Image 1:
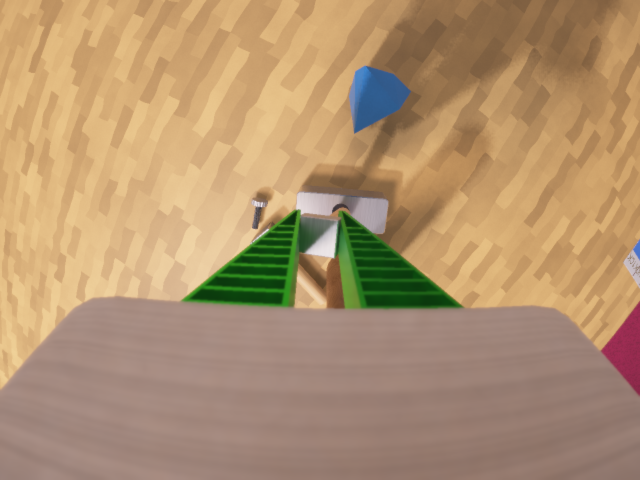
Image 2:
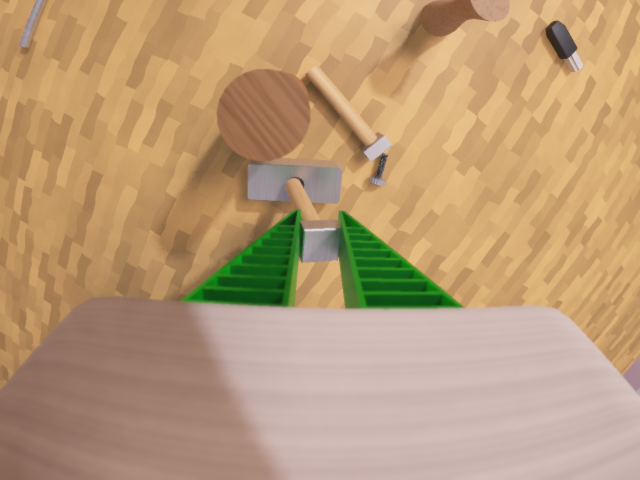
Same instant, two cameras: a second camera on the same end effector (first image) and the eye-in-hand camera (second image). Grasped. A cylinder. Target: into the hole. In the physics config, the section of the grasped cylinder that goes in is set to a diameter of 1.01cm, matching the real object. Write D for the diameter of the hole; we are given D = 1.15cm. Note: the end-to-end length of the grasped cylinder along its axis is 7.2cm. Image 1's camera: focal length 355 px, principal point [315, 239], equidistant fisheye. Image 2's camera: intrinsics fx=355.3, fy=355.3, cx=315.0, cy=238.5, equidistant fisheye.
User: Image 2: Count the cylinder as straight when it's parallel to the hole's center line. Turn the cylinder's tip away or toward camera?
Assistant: away

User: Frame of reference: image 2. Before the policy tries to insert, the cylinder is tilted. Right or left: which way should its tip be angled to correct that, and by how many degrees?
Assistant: Right, 10 degrees

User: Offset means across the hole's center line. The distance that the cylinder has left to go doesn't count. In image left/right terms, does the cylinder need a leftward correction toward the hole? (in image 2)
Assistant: No

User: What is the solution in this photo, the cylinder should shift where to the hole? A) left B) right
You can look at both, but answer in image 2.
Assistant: B

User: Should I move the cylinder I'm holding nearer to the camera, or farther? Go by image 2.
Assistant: I should move it farther.
